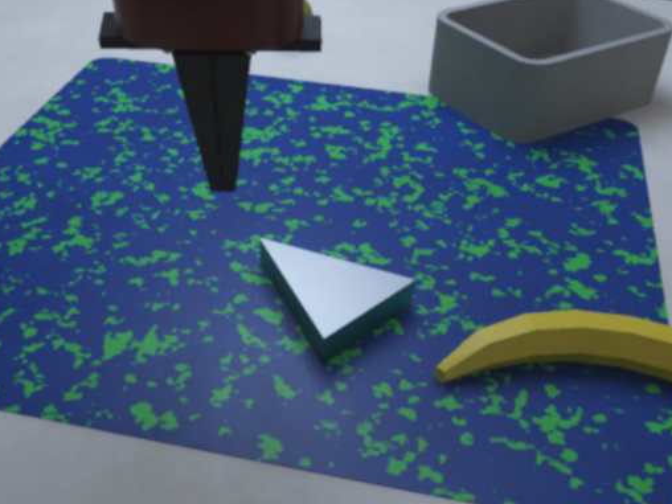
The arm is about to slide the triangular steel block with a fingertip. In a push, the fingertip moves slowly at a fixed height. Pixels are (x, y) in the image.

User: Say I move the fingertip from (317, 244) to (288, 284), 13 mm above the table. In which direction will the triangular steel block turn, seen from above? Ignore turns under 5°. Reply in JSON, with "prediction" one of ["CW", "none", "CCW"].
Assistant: {"prediction": "CCW"}
